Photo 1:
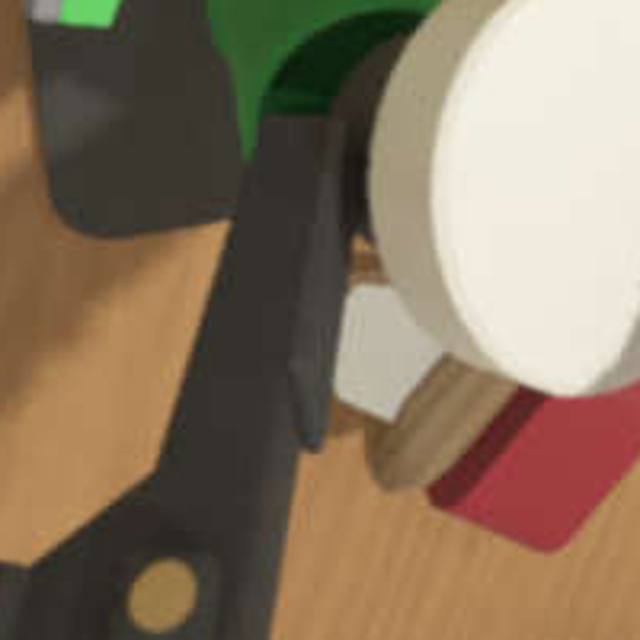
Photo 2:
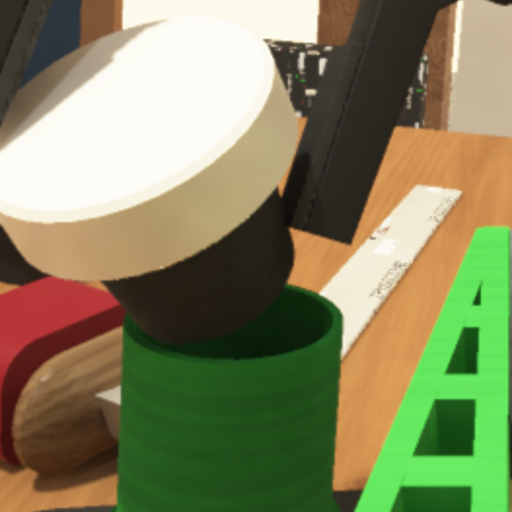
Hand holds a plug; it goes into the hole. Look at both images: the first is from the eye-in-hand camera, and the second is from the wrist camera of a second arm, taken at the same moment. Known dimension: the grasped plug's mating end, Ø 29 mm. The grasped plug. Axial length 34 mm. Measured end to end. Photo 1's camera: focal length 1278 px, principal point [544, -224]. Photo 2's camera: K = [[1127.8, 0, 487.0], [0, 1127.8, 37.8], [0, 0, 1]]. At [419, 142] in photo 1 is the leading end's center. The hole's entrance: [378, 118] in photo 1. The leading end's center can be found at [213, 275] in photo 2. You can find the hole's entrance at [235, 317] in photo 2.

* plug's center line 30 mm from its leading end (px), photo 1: [586, 168]
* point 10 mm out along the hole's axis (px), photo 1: [394, 164]
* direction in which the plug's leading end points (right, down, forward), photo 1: [-0.63, 0.14, 0.77]
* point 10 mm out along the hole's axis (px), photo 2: [239, 254]
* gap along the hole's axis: 6.8 mm
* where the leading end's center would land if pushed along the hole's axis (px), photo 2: [211, 318]
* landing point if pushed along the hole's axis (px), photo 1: [407, 112]
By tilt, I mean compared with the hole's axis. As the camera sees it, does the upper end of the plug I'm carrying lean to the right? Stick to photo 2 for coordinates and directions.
No
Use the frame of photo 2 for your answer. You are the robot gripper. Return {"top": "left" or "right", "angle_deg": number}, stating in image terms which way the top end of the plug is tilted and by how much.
{"top": "left", "angle_deg": 22}
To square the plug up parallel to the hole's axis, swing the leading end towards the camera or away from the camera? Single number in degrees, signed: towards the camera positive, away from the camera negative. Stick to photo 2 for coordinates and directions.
25
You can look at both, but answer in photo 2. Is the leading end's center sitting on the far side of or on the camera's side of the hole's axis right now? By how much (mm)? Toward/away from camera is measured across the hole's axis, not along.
camera's side, 0.3 mm
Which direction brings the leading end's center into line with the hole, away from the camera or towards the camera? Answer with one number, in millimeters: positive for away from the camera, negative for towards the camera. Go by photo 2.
0.3
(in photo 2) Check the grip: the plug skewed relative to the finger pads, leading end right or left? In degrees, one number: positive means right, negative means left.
39
